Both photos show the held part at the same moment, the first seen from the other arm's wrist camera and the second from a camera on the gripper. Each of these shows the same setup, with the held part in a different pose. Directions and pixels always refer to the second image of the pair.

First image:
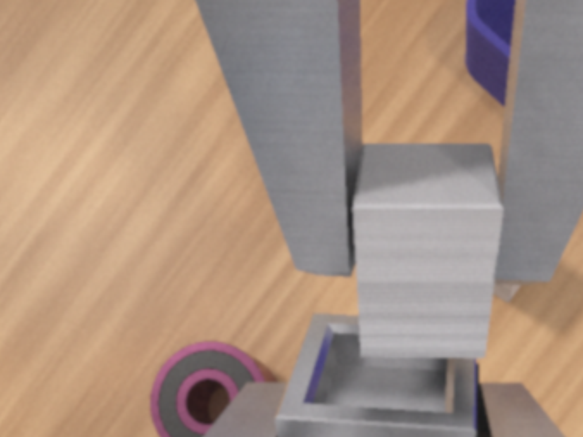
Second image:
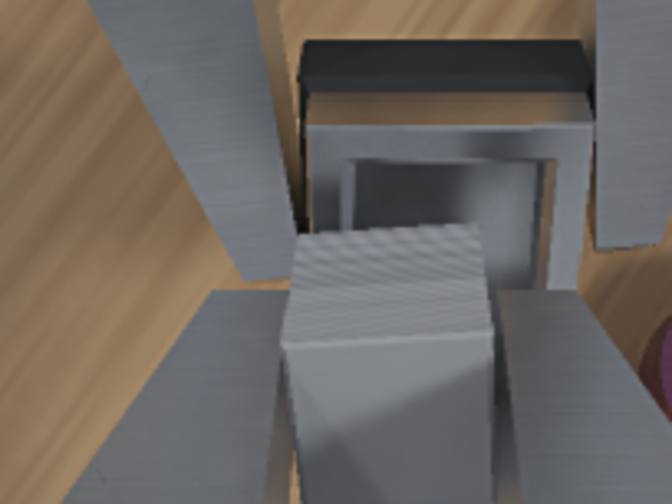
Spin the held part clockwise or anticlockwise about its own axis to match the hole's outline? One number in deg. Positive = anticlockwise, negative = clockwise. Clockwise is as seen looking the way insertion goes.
-4.1
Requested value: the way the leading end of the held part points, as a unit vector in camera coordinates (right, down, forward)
[0.02, -0.52, 0.85]
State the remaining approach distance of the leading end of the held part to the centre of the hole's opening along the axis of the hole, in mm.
7.0 mm

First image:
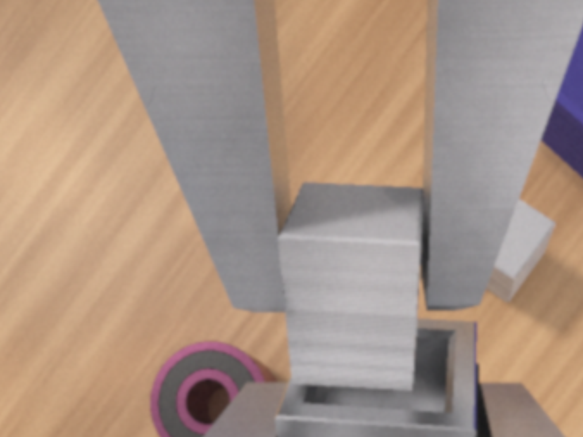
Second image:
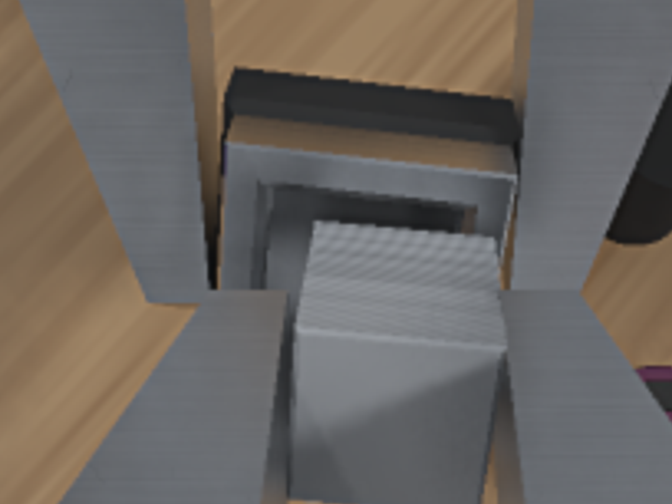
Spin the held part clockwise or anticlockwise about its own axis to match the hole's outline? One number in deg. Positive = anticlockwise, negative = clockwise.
-1.7
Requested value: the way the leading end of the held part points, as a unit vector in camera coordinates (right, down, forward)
[0.04, -0.52, 0.85]
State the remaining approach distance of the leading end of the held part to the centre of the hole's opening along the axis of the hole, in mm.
1.1 mm

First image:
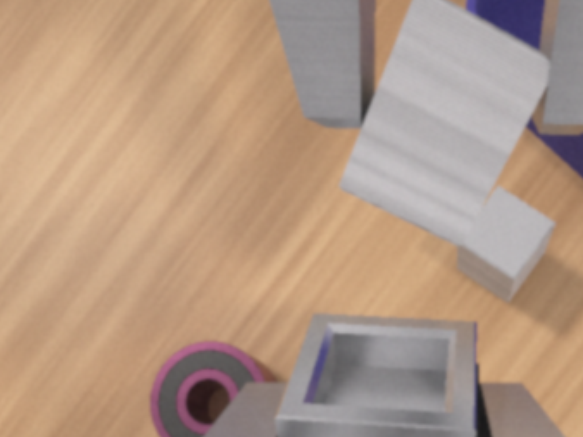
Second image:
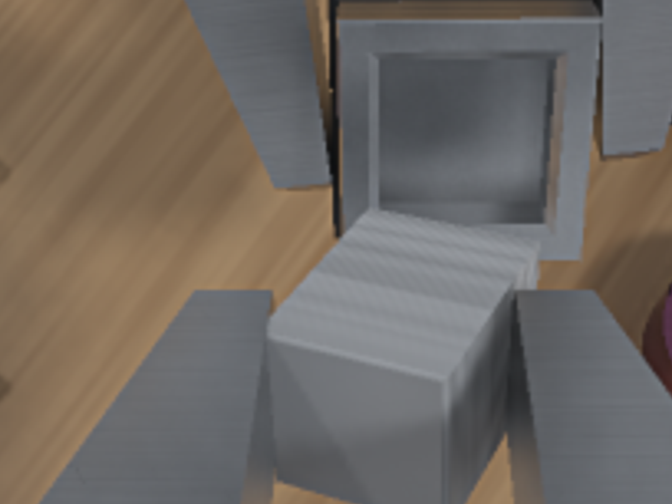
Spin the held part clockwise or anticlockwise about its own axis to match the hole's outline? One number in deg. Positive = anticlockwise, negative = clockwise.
0.0
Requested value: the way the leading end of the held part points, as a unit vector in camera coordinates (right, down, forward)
[0.42, -0.58, 0.70]
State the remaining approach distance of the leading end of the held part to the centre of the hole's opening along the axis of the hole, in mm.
25.5 mm

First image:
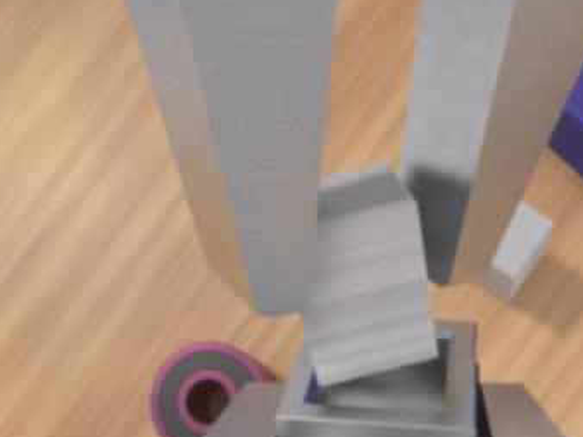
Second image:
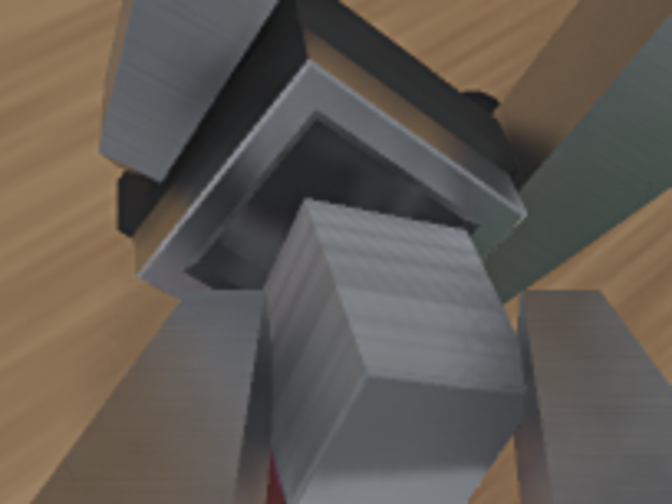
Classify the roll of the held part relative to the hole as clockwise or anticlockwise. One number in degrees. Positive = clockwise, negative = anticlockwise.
-17.4
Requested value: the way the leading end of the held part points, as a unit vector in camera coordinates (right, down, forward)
[-0.25, -0.72, 0.65]
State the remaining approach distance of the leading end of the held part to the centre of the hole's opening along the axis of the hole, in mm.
3.3 mm

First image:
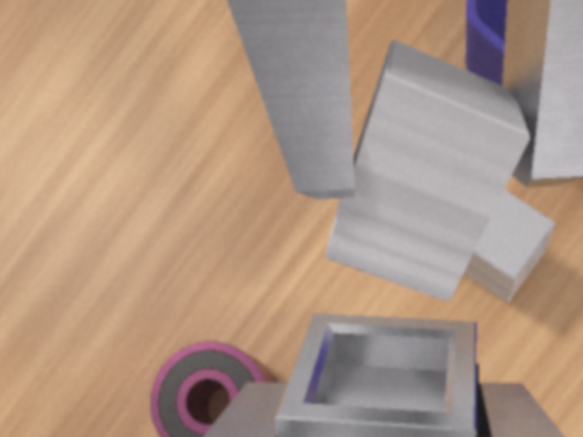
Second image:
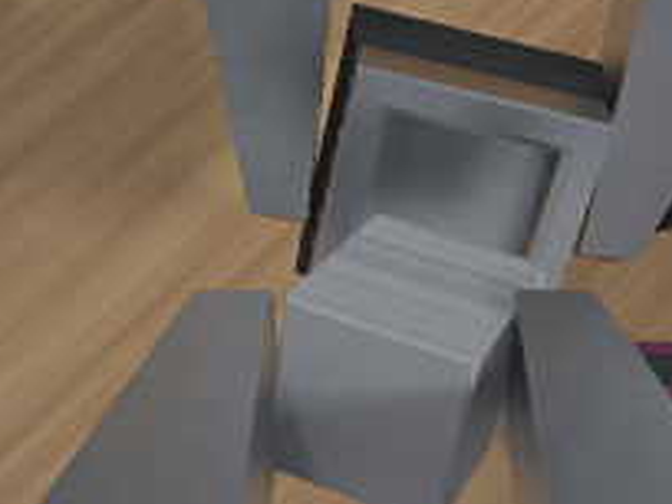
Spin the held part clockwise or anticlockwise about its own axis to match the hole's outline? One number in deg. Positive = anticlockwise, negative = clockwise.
-3.4
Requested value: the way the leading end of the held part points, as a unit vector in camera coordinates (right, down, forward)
[0.36, -0.44, 0.82]
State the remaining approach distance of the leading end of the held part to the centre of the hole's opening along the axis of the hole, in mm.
18.9 mm

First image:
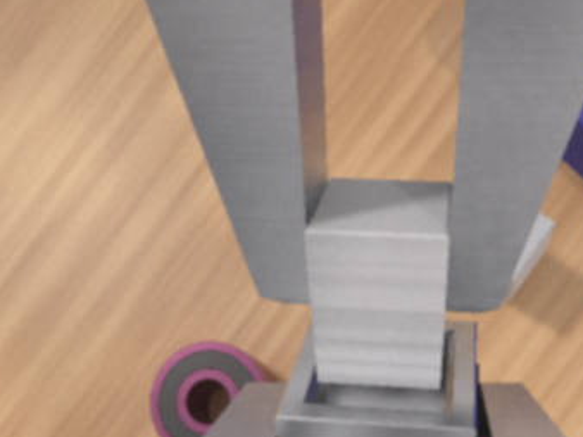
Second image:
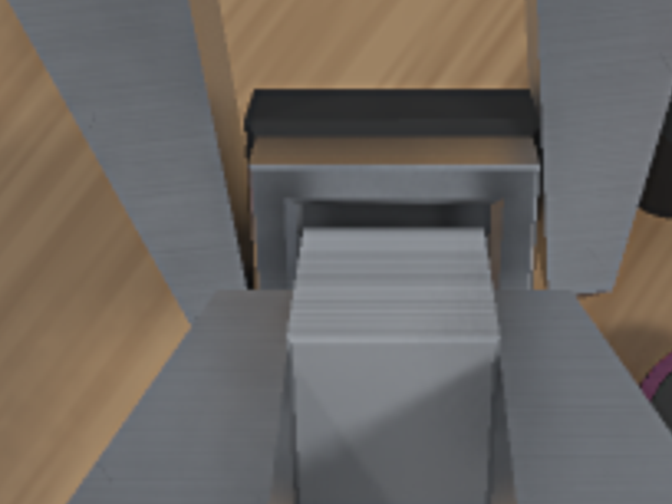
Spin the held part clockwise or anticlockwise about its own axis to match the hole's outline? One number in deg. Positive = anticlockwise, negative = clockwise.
0.0
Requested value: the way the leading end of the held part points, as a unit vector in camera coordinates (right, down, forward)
[0.02, -0.52, 0.85]
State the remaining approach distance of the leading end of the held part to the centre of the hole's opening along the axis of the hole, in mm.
2.4 mm
